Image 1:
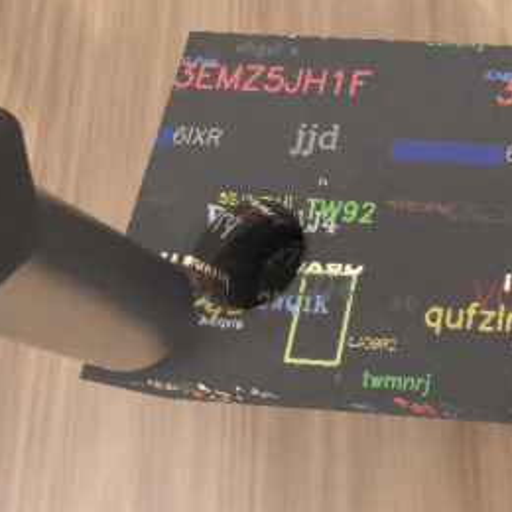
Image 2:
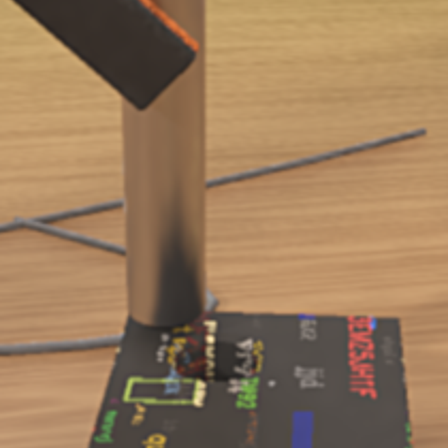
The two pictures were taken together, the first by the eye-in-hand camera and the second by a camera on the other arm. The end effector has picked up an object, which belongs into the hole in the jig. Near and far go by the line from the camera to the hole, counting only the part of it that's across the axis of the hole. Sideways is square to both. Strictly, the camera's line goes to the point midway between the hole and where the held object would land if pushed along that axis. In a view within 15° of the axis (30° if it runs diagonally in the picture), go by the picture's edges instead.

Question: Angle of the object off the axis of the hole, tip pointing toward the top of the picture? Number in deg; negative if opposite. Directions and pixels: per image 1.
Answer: -1.2

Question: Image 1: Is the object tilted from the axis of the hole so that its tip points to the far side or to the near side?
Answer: far side

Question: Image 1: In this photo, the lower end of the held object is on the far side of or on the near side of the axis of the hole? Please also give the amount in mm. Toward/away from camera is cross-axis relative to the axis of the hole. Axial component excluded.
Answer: far side, 6.3 mm

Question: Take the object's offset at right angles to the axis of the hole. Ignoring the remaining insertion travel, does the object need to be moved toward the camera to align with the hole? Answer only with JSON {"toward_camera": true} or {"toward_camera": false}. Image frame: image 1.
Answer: {"toward_camera": true}

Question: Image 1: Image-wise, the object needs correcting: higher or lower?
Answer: Higher

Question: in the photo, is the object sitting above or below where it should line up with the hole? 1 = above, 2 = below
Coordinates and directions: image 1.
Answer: 2
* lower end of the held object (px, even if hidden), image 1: (143,314)
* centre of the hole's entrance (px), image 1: (245,251)
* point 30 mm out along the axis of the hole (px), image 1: (134,182)
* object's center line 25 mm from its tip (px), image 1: (38,271)
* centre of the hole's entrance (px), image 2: (215,356)
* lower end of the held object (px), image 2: (166,314)
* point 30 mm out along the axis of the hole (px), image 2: (215,205)
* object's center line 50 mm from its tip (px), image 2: (163,66)
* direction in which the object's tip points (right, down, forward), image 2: [-0.02, 0.92, 0.40]
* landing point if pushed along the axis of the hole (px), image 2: (167,328)
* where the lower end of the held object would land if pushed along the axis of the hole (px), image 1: (153,318)

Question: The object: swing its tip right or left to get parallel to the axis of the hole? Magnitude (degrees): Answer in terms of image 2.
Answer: left, 0.1 deg
